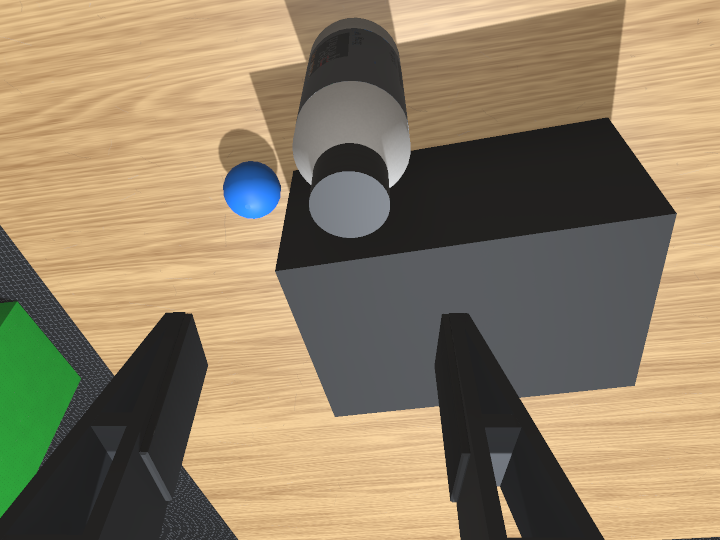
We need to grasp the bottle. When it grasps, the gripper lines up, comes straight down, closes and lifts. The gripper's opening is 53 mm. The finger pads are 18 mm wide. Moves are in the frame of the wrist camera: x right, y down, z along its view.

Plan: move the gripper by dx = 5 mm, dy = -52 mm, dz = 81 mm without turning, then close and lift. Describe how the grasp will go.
It's held firmly, and lifts cleanly.

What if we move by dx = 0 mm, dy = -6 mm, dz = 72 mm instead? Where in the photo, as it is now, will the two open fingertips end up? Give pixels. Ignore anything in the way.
[260, 296] and [408, 296]

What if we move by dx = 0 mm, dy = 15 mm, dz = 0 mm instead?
[201, 406] and [437, 407]

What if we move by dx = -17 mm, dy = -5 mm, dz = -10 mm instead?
[101, 320] and [360, 321]

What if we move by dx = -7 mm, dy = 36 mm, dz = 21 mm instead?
[198, 464] and [399, 465]
